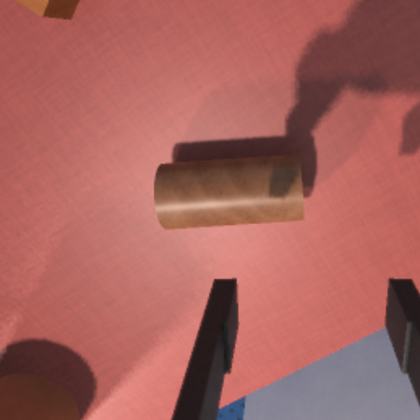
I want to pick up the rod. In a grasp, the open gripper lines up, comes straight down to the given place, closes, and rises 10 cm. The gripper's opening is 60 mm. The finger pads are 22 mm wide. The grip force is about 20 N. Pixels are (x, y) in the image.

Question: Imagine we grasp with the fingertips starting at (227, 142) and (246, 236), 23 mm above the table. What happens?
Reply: It's held firmly, and lifts cleanly.
